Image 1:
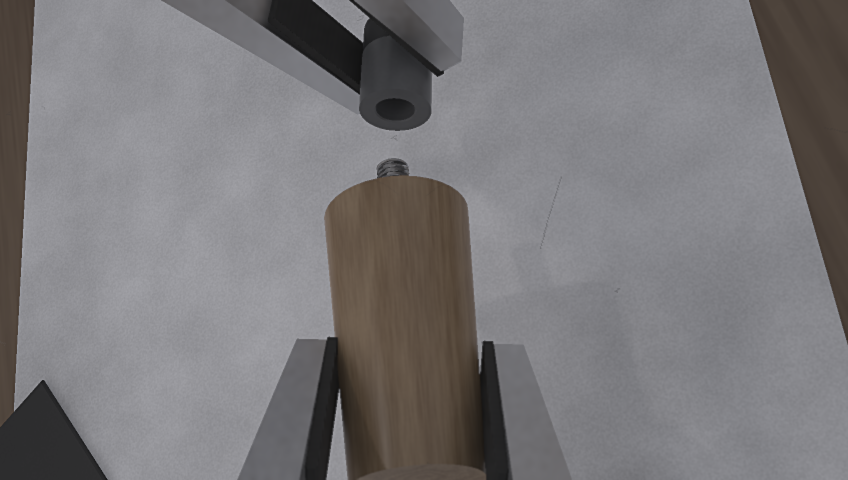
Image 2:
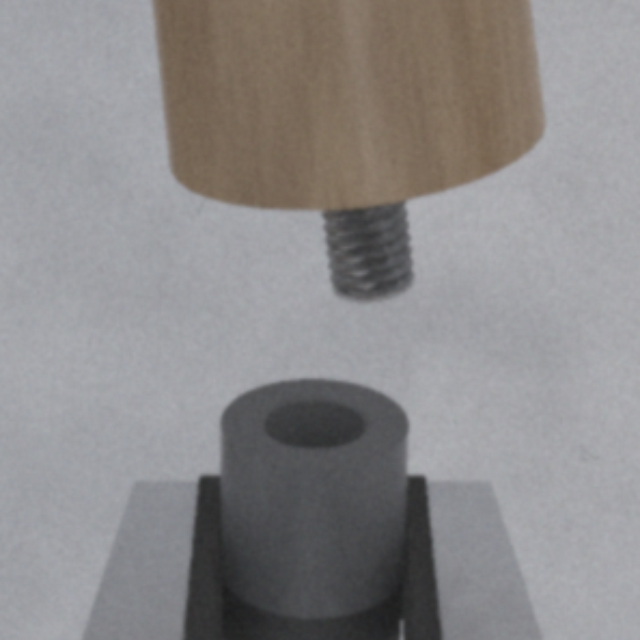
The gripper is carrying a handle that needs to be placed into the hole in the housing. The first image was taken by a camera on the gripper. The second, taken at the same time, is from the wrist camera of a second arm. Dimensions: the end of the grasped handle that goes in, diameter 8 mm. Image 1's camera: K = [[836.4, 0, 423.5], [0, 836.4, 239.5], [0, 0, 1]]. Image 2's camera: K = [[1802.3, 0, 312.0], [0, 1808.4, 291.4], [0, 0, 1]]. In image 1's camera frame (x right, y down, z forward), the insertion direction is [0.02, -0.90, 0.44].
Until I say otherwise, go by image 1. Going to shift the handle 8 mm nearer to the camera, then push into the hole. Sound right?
No. Swing the handle's tail end 5.6° to the left and 5.2° further from the camera, pivoting on its tip. Then make that move, and guide it straight in.
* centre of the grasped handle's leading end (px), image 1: [392, 167]
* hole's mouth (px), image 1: [395, 110]
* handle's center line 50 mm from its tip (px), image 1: [407, 357]
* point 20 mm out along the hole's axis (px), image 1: [392, 182]
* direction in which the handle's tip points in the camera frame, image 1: [-0.08, -0.85, 0.51]
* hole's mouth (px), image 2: [314, 421]
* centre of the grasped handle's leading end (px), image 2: [373, 286]
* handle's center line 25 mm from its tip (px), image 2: [343, 25]
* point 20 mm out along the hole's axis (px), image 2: [317, 220]
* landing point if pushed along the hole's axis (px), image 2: [370, 395]
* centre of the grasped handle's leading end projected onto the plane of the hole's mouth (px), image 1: [394, 128]
